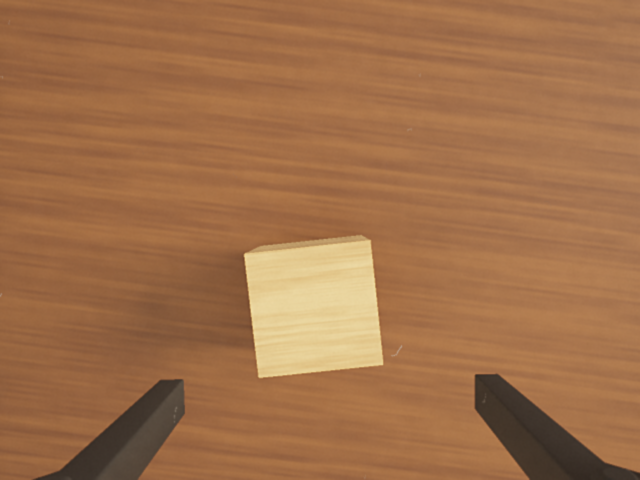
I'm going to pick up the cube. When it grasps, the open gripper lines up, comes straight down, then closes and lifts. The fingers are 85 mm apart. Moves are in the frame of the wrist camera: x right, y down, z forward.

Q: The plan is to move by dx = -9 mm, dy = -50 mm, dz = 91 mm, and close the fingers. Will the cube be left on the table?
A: Yes

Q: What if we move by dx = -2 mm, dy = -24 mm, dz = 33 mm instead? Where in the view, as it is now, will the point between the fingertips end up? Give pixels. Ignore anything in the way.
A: (322, 299)

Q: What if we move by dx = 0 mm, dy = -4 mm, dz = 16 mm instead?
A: (328, 366)
